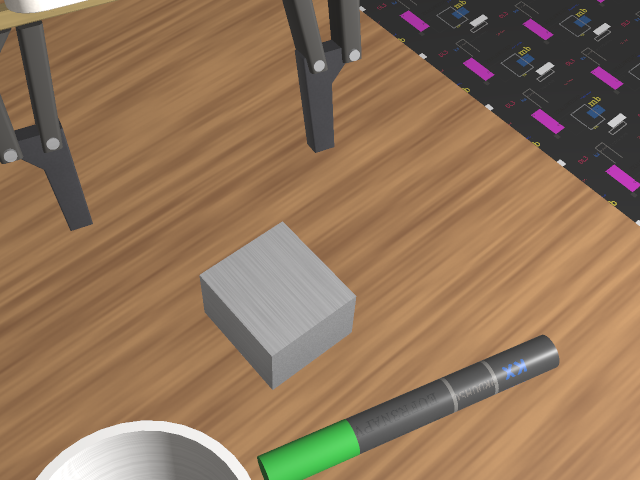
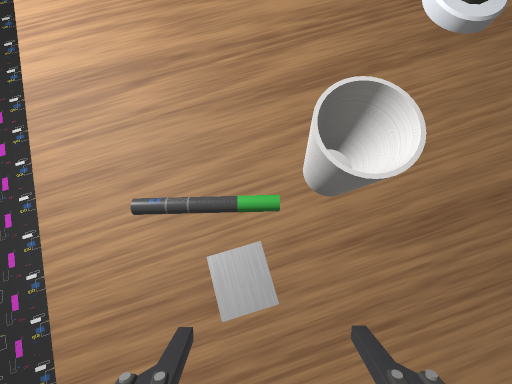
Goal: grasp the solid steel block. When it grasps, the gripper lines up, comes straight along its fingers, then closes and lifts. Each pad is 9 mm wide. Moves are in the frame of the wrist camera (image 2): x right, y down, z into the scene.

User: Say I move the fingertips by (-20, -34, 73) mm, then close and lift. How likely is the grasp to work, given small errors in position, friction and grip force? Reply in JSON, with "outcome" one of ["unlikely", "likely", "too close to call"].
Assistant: {"outcome": "too close to call"}

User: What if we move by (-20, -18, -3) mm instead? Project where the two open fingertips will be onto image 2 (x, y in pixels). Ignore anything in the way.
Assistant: (157, 306) and (319, 304)

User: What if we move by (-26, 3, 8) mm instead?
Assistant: (153, 331) and (303, 330)

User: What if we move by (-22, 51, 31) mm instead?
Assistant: (173, 381) and (304, 380)

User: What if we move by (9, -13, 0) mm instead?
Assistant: (208, 311) and (366, 310)
